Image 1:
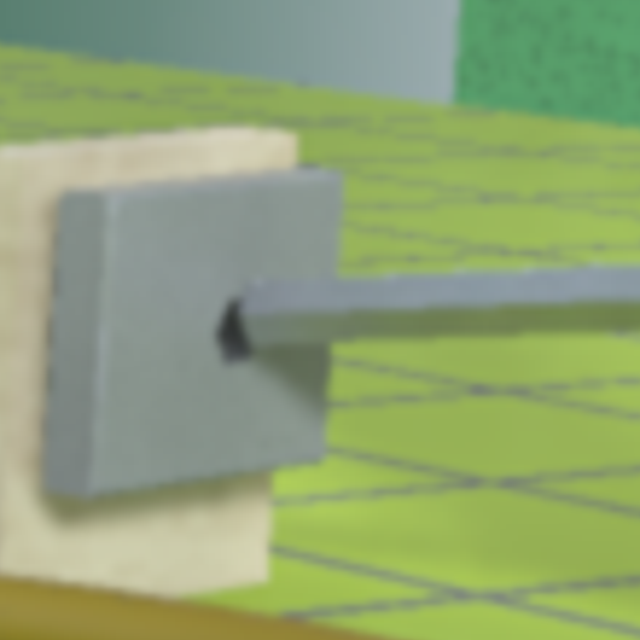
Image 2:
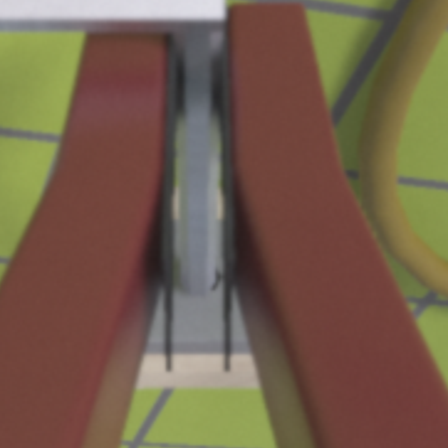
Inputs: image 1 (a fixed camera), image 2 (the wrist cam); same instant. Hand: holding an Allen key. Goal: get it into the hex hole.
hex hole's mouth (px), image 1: (238, 331)
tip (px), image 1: (255, 312)
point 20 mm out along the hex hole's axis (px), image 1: (456, 361)
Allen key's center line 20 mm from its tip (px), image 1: (488, 303)
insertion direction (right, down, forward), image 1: [-0.68, -0.20, 0.71]
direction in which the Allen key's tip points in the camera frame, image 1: [-0.74, -0.06, 0.67]
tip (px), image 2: (198, 282)
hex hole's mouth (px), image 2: (204, 276)
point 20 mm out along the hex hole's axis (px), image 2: (216, 212)
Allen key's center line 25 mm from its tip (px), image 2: (198, 221)
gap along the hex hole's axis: 0.5 mm
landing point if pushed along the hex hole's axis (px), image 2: (197, 284)
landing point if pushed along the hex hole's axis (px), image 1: (249, 312)

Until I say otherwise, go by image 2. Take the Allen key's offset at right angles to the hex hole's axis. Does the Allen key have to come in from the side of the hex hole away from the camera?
No

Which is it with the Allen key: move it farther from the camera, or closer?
Move it farther from the camera, 1.6 mm.

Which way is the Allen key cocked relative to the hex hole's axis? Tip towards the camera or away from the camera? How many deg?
9° away

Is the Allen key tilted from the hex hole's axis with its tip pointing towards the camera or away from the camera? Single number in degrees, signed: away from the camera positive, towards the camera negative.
9

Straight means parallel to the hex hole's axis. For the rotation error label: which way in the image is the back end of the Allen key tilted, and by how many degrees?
Left, 4°

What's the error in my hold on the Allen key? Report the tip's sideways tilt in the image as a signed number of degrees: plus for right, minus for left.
4°

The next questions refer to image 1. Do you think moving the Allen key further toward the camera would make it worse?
No

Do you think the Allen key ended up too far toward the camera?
No

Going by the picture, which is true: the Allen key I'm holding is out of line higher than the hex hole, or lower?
higher

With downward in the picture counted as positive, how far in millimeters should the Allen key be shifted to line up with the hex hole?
+1.5 mm
